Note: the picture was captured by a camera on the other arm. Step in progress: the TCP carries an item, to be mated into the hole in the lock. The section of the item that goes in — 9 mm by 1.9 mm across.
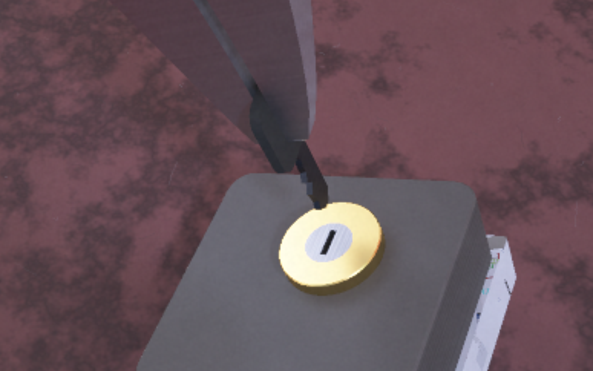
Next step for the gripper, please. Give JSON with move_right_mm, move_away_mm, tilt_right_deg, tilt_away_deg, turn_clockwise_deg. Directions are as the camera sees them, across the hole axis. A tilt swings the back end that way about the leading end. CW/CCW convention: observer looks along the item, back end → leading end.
{"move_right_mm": -3.8, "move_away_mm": -4.0, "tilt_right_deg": 1, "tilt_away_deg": 1, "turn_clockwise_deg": 8}
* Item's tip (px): (324, 204)
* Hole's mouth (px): (328, 242)
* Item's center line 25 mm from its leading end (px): (294, 146)
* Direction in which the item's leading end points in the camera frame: [0.42, 0.55, 0.72]
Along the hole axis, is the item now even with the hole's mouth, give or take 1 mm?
No
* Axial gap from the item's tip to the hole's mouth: 0.0111 m
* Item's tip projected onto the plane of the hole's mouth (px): (335, 228)
